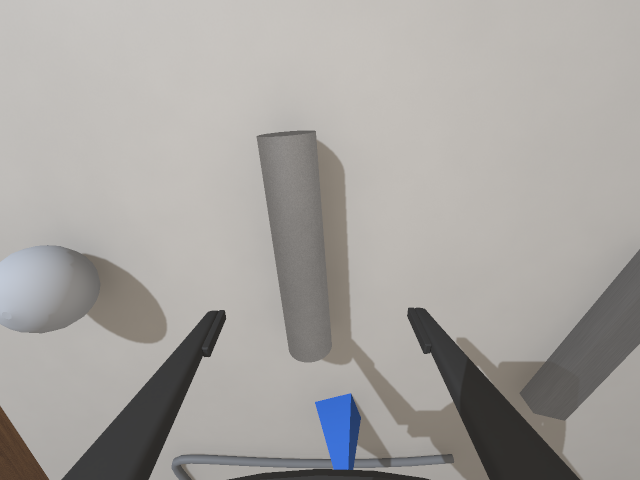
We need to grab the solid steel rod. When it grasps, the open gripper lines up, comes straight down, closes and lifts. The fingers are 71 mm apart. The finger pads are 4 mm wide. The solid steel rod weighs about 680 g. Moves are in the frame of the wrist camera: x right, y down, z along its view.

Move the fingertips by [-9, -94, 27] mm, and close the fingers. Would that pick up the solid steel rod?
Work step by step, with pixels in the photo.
Open fingertips: [223, 103] and [371, 103]
Their height above the table: 11 mm
Way in: clear.
Between the pads: nothing. They close 10 mm to the side of it.
Answer: No
